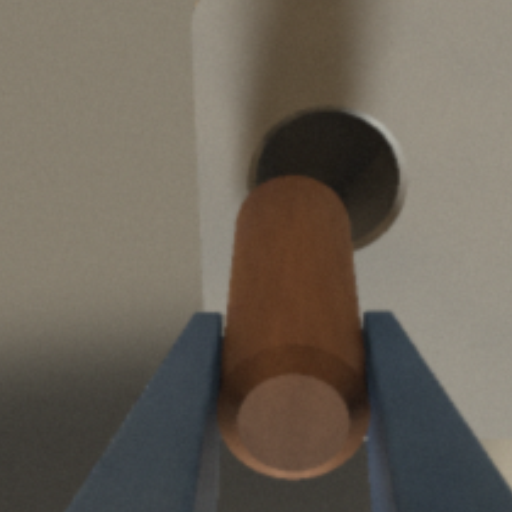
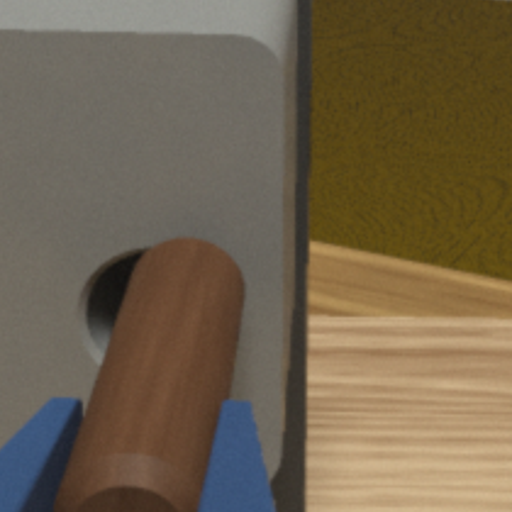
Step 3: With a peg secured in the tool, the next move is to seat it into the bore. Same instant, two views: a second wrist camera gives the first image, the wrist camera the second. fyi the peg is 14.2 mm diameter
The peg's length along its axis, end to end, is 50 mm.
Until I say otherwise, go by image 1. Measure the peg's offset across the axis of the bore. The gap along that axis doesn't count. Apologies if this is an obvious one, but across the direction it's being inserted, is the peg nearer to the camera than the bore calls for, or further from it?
further

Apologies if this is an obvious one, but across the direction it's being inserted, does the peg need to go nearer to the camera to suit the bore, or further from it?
nearer

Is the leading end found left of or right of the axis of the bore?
Left

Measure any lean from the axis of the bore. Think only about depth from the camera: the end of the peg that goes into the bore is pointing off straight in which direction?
Away from the camera

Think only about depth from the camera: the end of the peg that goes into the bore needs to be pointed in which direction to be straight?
Toward the camera
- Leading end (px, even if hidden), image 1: (292, 224)
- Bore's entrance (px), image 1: (327, 183)
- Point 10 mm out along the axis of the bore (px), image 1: (330, 213)
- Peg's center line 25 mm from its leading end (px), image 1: (292, 308)
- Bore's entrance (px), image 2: (155, 319)
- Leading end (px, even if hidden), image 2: (189, 282)
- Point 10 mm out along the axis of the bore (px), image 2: (144, 357)
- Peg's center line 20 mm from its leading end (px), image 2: (169, 363)
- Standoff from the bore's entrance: 0.3 mm
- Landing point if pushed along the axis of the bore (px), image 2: (189, 281)
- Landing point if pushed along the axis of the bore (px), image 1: (292, 223)
